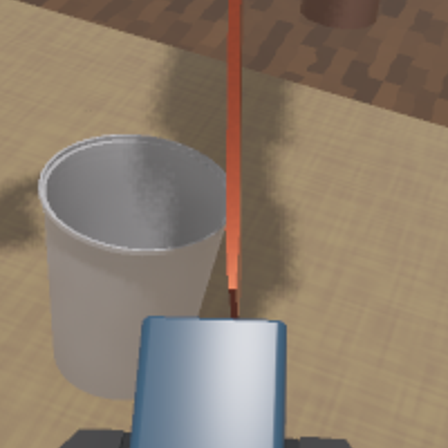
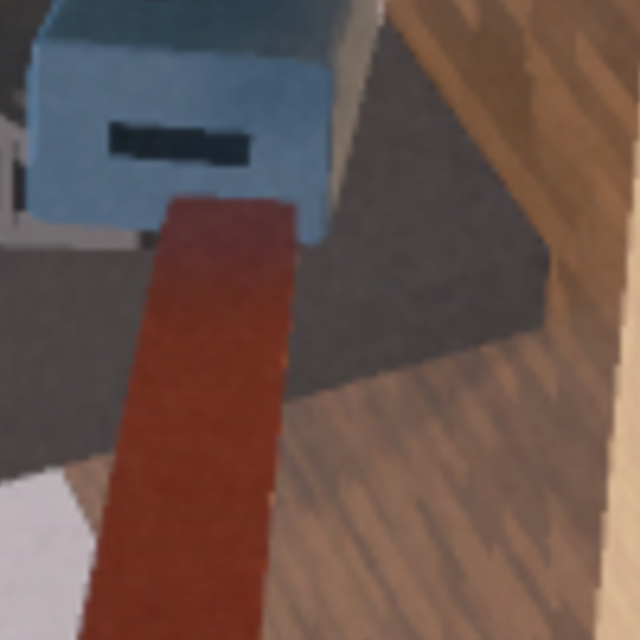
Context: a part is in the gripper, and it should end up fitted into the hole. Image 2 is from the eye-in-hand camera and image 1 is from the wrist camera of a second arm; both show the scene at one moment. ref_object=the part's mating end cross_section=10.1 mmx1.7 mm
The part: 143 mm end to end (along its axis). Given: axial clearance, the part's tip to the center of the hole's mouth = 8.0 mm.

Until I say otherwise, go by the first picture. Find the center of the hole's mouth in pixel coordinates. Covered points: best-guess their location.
(219,354)

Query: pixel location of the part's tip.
(233,306)

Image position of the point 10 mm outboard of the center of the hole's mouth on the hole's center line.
(224,273)

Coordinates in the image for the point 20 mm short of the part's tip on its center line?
(234,170)

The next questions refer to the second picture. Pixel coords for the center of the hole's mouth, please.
(179,145)

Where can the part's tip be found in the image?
(234,203)

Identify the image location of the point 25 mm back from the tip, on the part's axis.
(215,334)

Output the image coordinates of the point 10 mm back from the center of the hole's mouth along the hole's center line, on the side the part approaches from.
(160,195)

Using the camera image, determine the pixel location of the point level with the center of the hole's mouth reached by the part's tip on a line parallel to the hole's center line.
(247,162)

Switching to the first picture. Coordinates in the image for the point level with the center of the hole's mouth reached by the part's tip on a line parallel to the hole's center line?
(230,369)

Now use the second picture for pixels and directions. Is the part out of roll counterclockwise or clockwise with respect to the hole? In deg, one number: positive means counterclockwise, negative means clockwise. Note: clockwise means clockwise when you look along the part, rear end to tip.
0

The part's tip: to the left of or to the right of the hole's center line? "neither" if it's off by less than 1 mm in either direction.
right

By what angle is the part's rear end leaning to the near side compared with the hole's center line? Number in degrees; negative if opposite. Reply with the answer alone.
4

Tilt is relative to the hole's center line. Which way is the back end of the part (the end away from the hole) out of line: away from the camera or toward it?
Toward it

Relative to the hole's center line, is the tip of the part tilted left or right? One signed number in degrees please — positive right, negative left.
-3

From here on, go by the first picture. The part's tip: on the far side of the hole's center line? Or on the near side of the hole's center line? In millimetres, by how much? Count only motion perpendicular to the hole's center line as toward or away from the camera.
5 mm to the far side
